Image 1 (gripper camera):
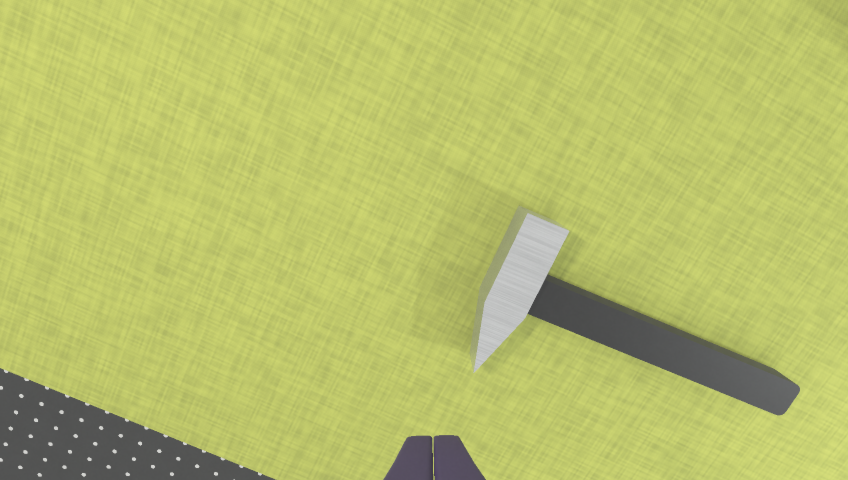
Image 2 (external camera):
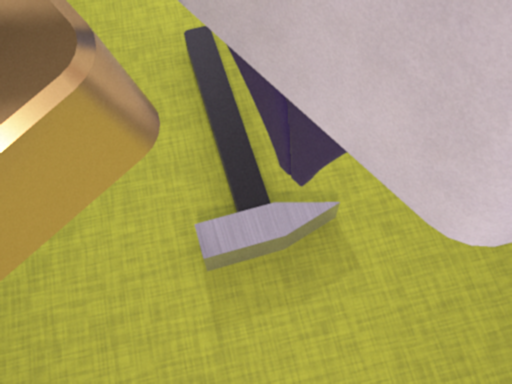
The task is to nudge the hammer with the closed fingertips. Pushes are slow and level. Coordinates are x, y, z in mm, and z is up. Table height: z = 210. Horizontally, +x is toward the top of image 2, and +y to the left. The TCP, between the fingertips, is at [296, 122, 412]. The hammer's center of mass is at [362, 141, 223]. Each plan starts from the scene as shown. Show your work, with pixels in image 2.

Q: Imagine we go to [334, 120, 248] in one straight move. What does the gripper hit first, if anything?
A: Path of the gripper's tip: [295, 173] to [283, 242]
Height above the table: 202 mm to 38 mm
Nothing is in the way.
Answer: Nothing

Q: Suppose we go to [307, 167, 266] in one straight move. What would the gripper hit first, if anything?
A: Path of the gripper's tip: [295, 173] to [208, 272]
Height above the table: 202 mm to 56 mm
Nothing is in the way.
Answer: Nothing

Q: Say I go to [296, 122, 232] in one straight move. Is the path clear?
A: Path of the gripper's tip: [295, 173] to [280, 304]
Height above the table: 202 mm to 22 mm
Nothing is in the way.
Answer: Yes.
